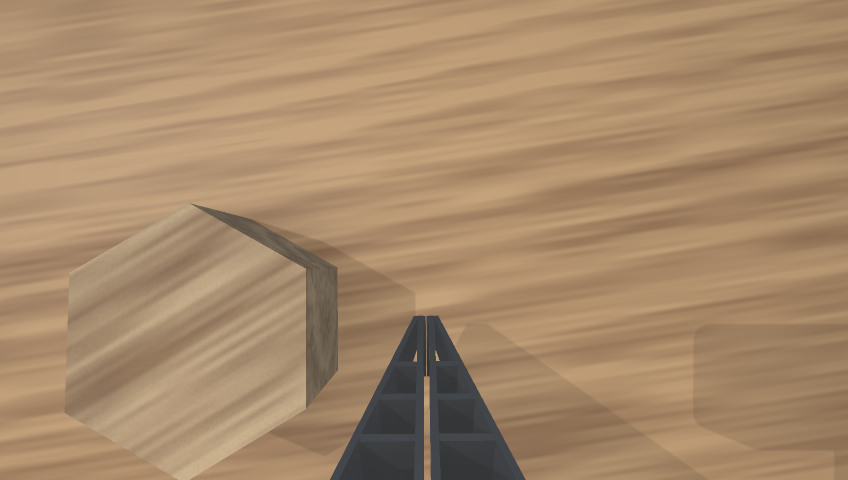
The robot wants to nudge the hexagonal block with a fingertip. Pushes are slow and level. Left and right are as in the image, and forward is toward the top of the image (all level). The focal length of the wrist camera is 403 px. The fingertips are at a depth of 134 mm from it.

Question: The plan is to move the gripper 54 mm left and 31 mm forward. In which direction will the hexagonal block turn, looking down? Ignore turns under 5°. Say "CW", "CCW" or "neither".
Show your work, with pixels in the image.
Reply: The push goes from (426, 329) to (266, 236).
In the image, it goes mostly left.
The center of mass is at (223, 328). Projected to the push's height, it's at (219, 329).
The push's line passes above the center of mass.
Pushing left, above the center of mass, turns it counterclockwise.
Answer: CCW

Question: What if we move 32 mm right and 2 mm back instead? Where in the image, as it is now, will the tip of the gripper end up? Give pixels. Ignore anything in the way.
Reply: (523, 336)
